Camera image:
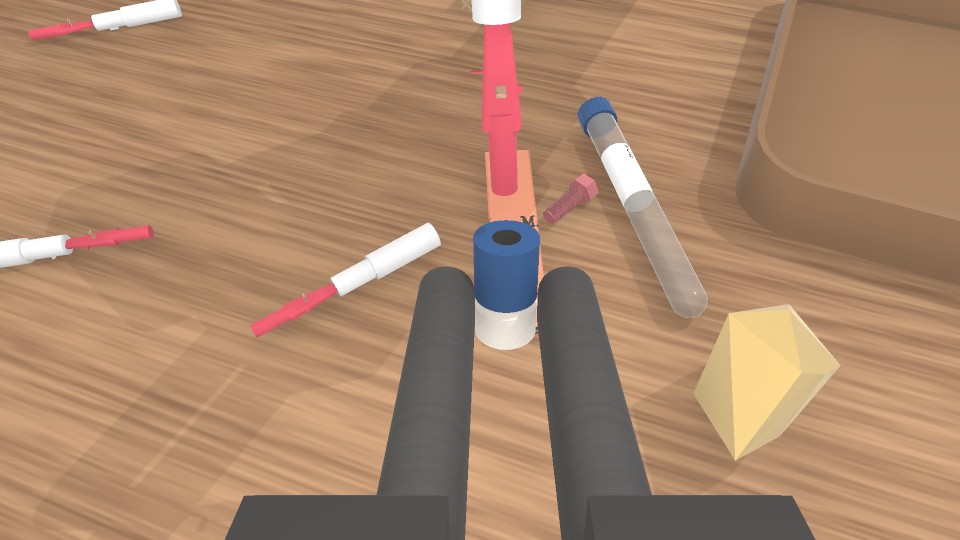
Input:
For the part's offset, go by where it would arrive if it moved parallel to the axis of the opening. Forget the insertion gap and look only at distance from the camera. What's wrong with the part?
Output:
Too far from the camera.

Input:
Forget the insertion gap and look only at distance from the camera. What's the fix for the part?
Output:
Move it toward the camera.

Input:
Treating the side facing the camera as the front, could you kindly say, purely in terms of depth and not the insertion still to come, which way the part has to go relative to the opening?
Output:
Toward the front

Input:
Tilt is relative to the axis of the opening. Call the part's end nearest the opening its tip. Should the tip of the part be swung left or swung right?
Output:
It should be swung left.

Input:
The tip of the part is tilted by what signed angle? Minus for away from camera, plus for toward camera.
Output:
-2°
